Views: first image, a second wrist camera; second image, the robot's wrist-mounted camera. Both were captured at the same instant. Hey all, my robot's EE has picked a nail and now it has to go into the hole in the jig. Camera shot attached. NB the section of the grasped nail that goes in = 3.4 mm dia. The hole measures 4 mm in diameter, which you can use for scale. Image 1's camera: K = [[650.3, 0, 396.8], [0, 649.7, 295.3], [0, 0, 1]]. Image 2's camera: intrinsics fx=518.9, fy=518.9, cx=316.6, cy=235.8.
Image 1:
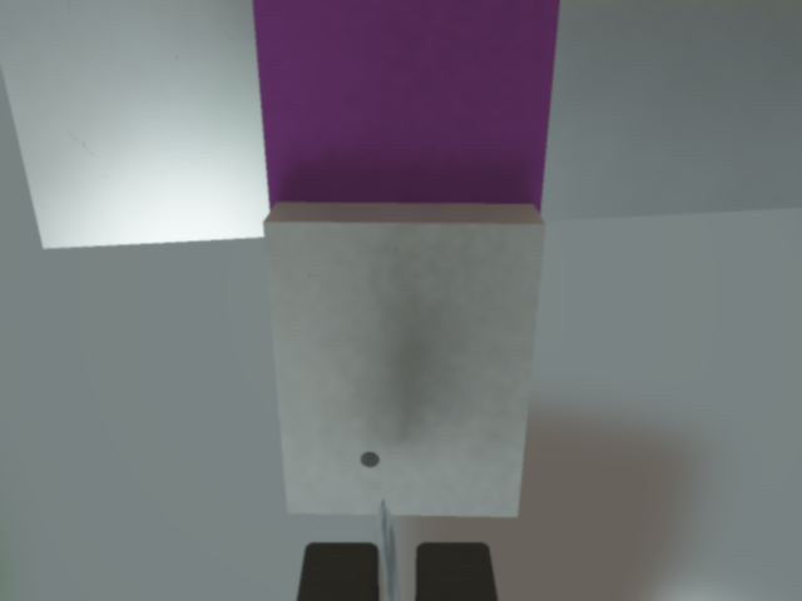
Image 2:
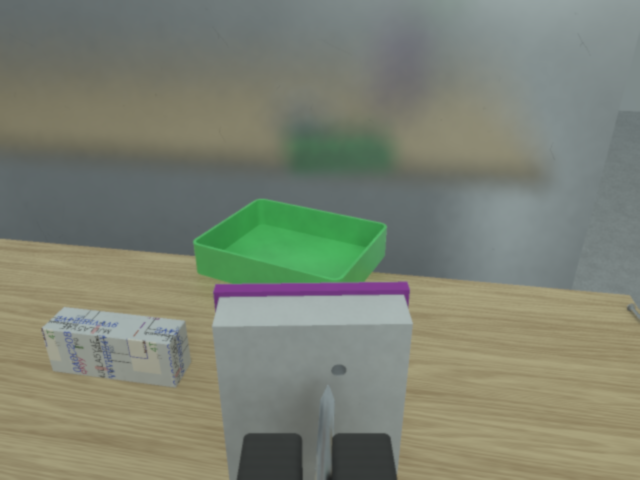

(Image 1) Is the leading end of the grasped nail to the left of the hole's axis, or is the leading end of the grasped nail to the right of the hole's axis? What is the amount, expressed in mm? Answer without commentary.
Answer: 3.3 mm right
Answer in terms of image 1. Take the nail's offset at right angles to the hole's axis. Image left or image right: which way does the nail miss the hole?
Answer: Image right
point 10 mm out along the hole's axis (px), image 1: (366, 493)
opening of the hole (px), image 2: (338, 370)
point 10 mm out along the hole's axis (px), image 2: (341, 399)
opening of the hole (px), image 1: (369, 459)
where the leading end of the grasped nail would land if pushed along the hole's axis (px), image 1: (385, 471)
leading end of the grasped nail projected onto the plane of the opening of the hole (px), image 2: (326, 361)
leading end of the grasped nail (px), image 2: (328, 385)
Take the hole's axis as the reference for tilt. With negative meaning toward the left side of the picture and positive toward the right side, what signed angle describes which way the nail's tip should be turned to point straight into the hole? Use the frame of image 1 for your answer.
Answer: +5°
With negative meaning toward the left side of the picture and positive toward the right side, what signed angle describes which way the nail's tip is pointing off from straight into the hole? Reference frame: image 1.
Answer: -5°
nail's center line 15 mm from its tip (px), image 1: (386, 559)
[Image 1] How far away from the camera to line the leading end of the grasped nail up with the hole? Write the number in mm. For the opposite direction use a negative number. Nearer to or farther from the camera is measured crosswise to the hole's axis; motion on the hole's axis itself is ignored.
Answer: -2.7
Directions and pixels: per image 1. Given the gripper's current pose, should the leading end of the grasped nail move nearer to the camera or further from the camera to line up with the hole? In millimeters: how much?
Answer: 2.7 mm nearer
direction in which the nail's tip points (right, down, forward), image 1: [-0.06, -0.39, 0.92]
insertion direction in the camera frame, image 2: [-0.02, -0.45, 0.89]
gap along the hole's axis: 8.5 mm
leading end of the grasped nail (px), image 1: (383, 500)
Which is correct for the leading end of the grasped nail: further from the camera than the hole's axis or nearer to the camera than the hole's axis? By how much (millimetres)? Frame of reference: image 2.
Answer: 3.1 mm nearer
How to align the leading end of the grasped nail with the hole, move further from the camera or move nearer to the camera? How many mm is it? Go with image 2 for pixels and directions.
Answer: 3.1 mm further
